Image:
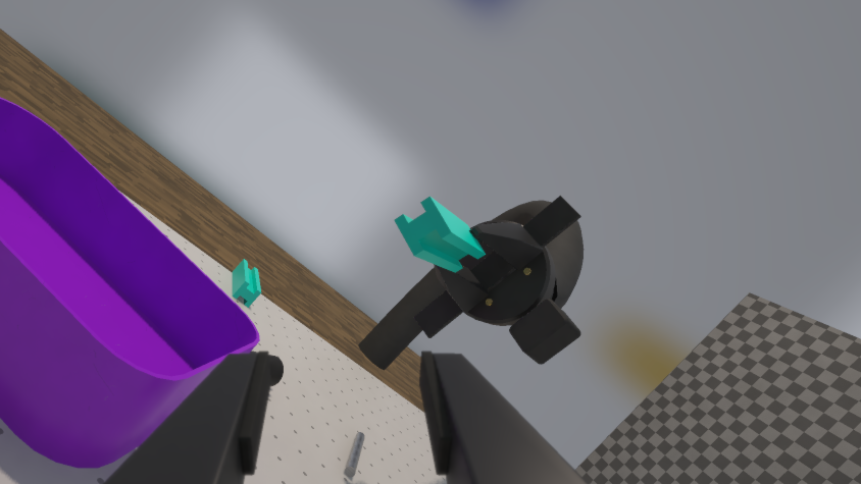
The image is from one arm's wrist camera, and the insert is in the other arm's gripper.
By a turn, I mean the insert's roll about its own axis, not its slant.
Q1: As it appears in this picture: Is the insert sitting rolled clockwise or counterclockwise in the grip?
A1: Clockwise

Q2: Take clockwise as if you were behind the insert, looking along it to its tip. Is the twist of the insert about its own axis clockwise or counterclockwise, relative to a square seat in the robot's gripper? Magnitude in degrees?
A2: Counterclockwise, 9°
